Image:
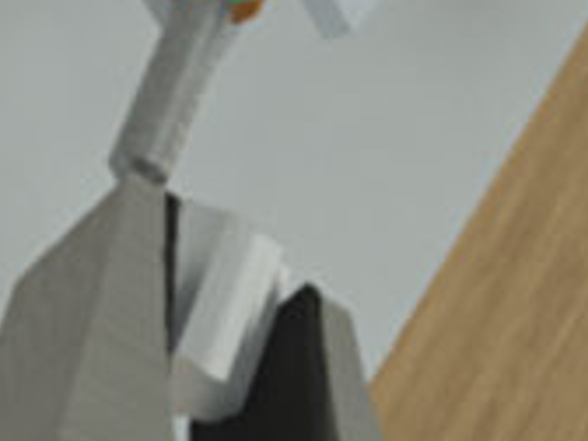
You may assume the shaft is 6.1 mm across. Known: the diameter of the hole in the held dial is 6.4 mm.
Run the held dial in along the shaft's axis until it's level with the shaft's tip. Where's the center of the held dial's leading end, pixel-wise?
(219, 226)
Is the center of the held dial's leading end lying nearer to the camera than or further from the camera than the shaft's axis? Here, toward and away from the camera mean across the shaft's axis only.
further
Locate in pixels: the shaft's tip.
(132, 183)
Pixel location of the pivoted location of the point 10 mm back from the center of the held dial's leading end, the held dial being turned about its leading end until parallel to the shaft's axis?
(179, 333)
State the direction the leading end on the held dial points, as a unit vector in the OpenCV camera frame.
[0.32, -0.82, 0.48]
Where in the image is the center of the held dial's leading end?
(213, 242)
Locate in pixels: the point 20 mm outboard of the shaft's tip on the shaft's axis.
(56, 369)
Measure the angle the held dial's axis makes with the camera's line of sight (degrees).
64 degrees
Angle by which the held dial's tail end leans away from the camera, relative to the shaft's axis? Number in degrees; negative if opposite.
0
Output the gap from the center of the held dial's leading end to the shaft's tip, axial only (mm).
1.9 mm
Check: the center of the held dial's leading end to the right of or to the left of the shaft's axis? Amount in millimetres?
right, 9.2 mm
